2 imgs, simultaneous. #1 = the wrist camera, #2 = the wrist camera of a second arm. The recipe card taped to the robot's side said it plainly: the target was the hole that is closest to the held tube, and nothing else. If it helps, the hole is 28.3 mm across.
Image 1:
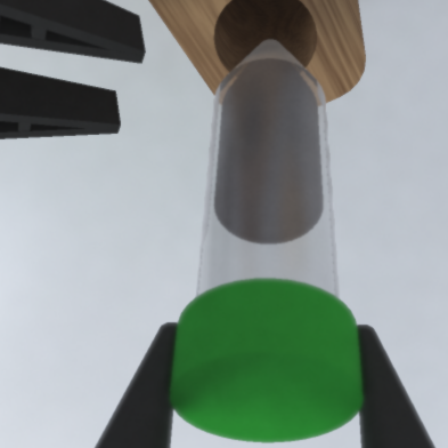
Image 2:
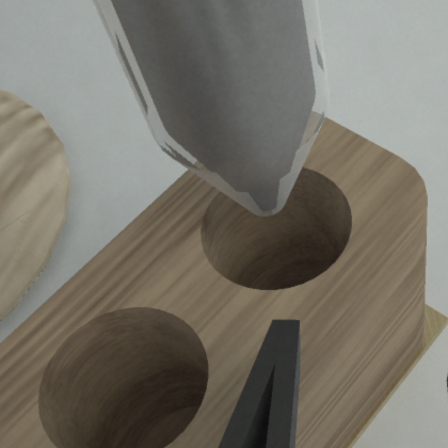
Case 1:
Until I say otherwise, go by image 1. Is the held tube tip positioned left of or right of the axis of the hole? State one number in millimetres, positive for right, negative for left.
1.4
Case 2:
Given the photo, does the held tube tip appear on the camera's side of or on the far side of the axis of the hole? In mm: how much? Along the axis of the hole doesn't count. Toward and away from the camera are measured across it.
camera's side, 0.4 mm
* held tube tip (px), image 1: (270, 51)
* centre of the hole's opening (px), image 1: (265, 40)
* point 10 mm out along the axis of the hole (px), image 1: (265, 61)
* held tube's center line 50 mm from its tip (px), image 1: (268, 180)
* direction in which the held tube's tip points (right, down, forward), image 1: [0.02, -0.83, 0.56]
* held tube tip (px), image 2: (266, 200)
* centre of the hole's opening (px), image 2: (276, 224)
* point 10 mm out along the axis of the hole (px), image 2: (267, 191)
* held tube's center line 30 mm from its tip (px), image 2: (231, 76)
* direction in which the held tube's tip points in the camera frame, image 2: [0.06, 0.52, 0.85]
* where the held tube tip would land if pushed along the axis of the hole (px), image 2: (271, 219)
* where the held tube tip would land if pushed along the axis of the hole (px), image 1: (270, 39)
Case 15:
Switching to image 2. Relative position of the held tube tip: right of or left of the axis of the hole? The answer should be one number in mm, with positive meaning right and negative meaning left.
-0.6
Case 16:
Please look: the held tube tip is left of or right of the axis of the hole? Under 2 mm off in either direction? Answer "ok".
ok
